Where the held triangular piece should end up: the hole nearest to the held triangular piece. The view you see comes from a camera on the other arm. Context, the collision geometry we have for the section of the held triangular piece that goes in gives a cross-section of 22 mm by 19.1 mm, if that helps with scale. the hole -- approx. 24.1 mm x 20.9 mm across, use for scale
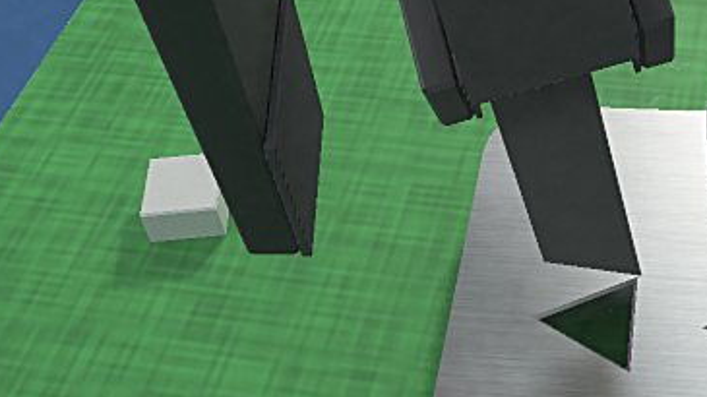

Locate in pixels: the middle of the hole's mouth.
(599, 321)
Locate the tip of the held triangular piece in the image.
(602, 249)
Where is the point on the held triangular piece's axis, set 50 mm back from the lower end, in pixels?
(554, 78)
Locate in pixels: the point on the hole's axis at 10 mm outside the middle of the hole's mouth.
(598, 293)
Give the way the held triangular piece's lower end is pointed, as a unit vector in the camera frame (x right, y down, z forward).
[0.22, 0.66, 0.72]
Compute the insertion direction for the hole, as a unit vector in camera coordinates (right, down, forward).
[0.06, 0.67, 0.74]
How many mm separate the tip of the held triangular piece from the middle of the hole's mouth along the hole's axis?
22 mm
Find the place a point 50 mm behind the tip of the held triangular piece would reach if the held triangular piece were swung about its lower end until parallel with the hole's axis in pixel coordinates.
(597, 75)
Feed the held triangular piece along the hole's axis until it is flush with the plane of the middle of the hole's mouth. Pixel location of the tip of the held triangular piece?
(604, 312)
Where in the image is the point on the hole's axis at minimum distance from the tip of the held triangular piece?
(597, 257)
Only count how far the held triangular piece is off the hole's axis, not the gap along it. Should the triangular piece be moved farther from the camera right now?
No
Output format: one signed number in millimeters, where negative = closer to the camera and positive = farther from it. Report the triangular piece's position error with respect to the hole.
2
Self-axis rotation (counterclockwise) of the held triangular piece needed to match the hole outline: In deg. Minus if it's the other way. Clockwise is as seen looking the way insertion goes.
-17
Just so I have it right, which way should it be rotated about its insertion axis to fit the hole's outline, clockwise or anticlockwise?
Clockwise
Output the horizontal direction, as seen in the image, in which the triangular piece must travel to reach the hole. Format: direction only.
left
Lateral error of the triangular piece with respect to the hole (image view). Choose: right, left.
Right
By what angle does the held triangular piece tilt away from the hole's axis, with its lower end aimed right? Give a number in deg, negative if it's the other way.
9
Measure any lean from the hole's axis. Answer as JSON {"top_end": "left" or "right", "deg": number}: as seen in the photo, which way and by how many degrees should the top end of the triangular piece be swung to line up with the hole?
{"top_end": "right", "deg": 9}
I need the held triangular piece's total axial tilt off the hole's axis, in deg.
9 deg
